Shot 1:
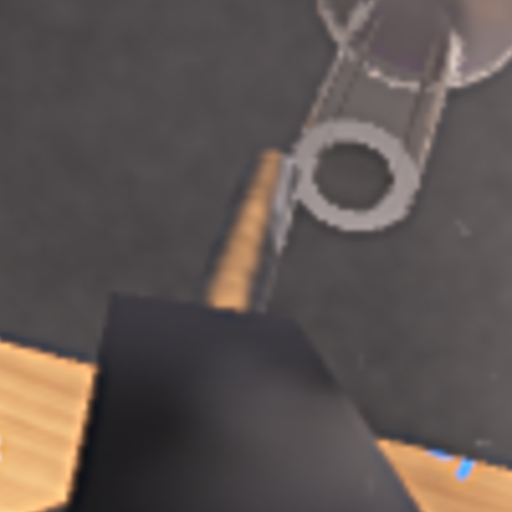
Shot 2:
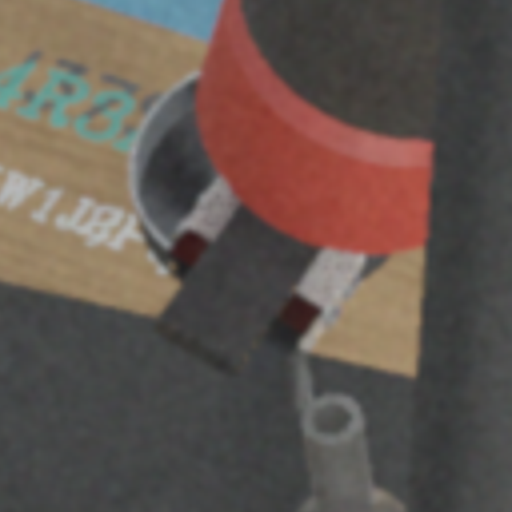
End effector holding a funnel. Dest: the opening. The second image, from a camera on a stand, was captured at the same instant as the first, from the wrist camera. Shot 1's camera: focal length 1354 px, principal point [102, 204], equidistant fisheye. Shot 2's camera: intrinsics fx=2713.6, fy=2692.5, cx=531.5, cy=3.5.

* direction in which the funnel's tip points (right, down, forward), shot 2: [-0.01, 0.64, 0.77]
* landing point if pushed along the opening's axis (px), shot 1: [280, 156]
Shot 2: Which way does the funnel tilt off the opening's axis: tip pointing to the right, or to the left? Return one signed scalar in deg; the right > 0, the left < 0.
-2
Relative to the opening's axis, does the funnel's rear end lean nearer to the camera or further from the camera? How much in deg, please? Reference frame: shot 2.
nearer, 5°
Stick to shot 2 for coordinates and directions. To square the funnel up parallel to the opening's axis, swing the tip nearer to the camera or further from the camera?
nearer
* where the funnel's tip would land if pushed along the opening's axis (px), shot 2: [299, 409]
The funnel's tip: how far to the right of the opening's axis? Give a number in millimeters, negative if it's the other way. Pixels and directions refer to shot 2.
-6.8
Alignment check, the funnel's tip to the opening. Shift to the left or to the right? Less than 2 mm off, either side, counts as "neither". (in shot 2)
right
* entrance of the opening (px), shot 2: [331, 419]
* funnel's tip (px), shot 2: [297, 398]
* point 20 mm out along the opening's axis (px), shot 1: [309, 285]
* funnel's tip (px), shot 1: [271, 175]
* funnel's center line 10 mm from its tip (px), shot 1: [252, 232]
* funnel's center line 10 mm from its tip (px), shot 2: [295, 375]
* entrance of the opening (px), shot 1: [352, 176]
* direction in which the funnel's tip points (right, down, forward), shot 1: [0.28, -0.59, 0.75]
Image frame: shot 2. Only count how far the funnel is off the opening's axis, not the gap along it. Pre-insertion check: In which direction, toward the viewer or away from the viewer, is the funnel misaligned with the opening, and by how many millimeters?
Away from the viewer, 4.3 mm
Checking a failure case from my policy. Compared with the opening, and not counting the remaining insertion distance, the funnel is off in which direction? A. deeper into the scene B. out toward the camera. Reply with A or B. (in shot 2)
A
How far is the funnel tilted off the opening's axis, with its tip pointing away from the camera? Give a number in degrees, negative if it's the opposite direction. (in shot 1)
-2
